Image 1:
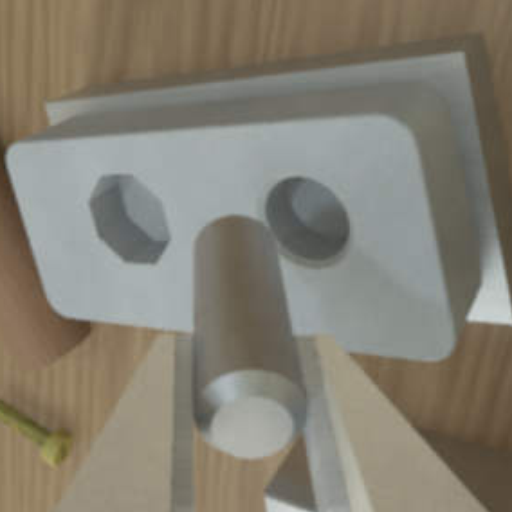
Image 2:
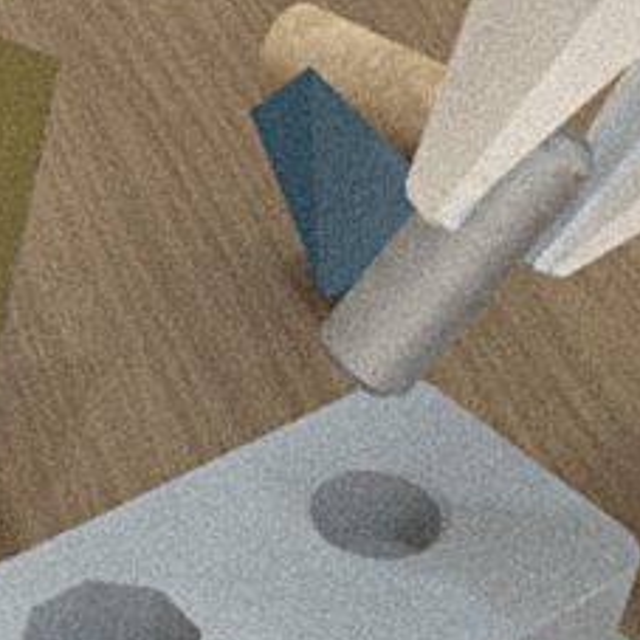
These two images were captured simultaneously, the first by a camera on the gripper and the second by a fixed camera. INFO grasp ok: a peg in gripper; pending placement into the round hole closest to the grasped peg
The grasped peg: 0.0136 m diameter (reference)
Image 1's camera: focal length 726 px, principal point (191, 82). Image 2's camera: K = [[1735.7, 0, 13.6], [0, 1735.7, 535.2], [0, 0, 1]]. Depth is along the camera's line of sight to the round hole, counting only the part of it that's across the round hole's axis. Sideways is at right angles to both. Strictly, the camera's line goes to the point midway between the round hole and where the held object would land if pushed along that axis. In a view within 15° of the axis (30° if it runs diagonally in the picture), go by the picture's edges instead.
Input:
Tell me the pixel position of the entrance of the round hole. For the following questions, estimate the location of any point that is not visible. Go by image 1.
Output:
(303, 221)
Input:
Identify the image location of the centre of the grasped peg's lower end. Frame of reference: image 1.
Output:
(234, 243)
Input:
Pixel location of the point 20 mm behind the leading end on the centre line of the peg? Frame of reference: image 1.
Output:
(242, 325)
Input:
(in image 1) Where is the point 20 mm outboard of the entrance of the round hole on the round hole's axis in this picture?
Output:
(252, 273)
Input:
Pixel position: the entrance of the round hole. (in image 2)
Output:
(376, 507)
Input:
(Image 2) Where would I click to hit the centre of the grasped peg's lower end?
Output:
(355, 370)
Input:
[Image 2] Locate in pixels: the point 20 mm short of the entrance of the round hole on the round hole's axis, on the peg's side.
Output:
(397, 388)
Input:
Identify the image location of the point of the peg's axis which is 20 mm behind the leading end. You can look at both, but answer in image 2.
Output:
(459, 245)
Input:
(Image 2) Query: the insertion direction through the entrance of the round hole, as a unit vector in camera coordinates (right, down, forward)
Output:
[0.01, 0.72, 0.70]
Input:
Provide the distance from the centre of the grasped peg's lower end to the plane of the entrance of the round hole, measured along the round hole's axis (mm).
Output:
20.2
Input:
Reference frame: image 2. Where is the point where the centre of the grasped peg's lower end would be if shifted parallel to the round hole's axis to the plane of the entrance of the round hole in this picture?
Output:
(336, 490)
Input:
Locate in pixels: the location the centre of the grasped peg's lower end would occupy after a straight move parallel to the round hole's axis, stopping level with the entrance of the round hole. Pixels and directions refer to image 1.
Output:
(287, 195)
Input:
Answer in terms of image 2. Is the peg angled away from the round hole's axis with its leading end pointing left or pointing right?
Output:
Left
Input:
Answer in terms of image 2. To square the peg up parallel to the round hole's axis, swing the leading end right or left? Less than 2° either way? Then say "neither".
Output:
Right
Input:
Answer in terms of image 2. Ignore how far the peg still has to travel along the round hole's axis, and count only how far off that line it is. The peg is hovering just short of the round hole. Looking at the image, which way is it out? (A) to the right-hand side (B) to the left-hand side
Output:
B
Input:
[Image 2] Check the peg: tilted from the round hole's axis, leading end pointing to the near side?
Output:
Yes
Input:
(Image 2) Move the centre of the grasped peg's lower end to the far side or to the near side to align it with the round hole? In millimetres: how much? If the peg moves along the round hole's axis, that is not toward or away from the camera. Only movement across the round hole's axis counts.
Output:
2.0 mm to the near side
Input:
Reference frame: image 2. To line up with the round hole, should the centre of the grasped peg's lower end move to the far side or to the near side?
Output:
Near side
